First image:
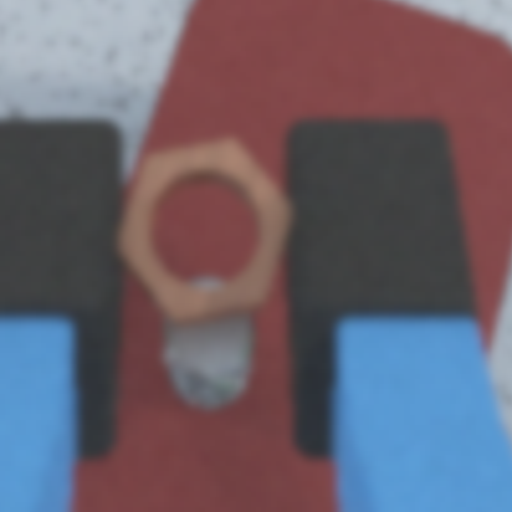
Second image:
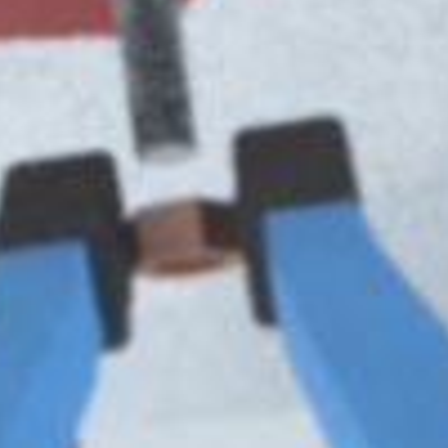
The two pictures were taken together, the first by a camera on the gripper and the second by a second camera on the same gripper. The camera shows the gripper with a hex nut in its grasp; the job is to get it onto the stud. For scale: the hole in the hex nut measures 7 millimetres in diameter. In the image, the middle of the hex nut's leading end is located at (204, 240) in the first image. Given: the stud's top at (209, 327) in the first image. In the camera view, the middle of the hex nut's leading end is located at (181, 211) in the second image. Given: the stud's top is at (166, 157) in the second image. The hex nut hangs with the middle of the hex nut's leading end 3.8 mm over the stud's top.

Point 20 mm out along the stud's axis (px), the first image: (210, 282)
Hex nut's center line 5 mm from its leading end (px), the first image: (204, 227)
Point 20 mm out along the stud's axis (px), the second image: (196, 381)
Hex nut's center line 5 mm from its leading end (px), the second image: (188, 265)
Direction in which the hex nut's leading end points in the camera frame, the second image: [-0.13, -0.96, 0.24]
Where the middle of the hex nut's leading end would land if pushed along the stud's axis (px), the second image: (175, 170)
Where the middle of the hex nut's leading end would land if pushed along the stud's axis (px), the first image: (204, 249)
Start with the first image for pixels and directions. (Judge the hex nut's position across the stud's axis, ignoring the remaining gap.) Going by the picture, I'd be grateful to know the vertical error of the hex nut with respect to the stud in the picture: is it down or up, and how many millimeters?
Up, 4.6 mm
